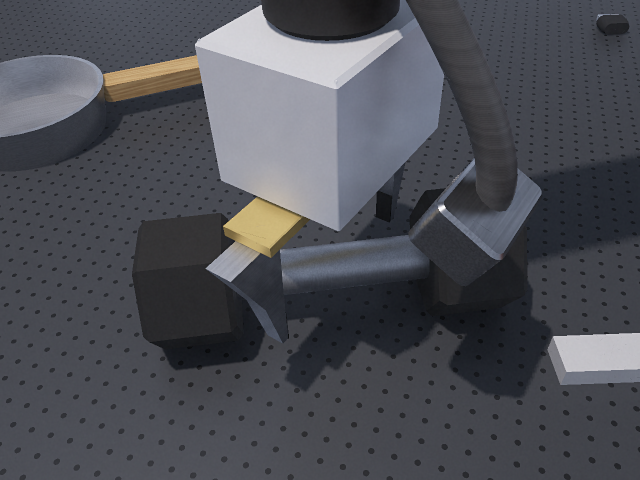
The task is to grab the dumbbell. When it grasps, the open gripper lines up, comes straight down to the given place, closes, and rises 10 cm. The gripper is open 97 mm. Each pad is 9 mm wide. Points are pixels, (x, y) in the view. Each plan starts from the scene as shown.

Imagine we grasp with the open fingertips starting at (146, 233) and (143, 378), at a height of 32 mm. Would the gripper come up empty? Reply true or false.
true

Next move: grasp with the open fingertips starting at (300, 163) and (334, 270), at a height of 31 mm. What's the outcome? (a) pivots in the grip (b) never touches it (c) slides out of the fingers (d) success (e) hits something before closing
e
